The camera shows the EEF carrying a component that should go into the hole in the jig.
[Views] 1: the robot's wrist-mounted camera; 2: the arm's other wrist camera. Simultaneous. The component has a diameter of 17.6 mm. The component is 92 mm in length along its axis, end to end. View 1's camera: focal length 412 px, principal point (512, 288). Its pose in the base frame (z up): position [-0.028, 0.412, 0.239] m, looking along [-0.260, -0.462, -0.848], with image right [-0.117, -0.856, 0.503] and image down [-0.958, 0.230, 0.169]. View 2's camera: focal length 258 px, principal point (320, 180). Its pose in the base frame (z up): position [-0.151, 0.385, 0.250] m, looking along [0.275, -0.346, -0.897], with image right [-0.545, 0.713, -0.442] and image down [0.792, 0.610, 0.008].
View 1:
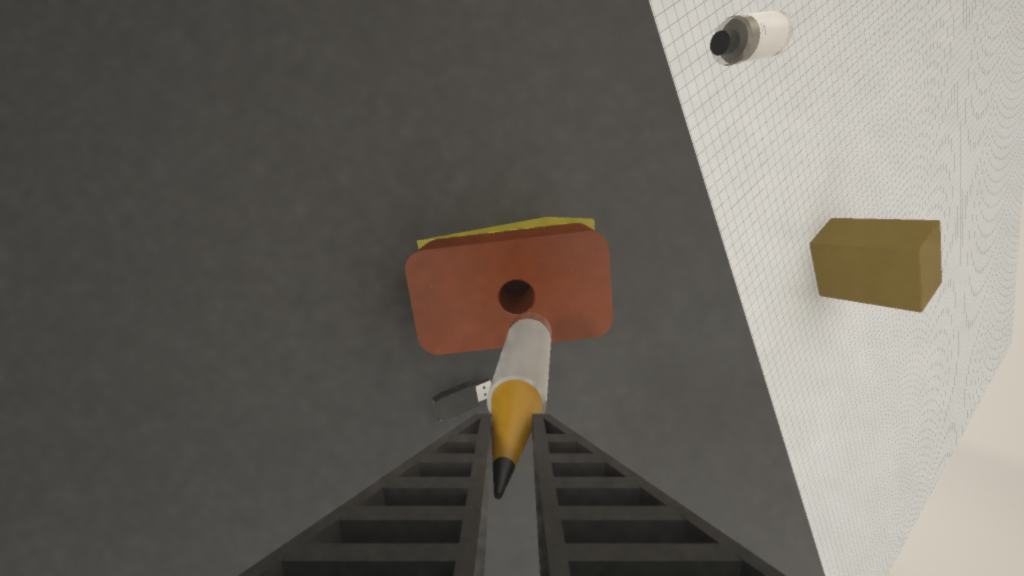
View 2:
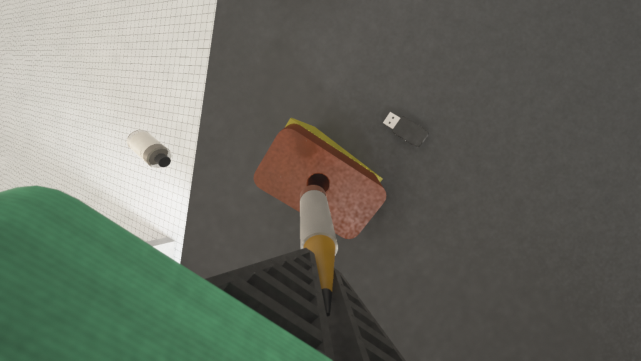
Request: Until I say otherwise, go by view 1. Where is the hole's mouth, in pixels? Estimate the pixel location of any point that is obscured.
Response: (516, 297)
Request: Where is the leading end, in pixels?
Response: (530, 330)
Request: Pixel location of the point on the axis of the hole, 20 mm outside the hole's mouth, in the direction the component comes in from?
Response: (517, 309)
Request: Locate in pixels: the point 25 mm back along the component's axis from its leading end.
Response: (525, 356)
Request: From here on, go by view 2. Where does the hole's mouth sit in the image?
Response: (318, 184)
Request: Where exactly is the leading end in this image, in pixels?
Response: (312, 196)
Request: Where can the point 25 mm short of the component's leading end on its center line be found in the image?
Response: (315, 215)
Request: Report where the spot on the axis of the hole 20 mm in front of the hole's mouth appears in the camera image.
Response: (317, 193)
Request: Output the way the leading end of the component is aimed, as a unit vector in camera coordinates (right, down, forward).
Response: [-0.08, -0.37, 0.92]
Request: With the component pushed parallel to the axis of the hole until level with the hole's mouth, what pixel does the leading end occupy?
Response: (315, 177)
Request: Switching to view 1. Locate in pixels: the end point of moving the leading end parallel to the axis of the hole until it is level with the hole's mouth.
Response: (527, 302)
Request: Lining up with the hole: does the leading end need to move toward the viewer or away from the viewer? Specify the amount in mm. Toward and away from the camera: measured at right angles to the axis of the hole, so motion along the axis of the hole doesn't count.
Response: 3 mm toward
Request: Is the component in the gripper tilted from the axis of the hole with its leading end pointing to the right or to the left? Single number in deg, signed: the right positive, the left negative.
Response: +7
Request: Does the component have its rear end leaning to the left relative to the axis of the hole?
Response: yes
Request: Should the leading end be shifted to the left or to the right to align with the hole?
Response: left
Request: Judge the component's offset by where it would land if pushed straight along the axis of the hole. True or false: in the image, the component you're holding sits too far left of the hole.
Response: False
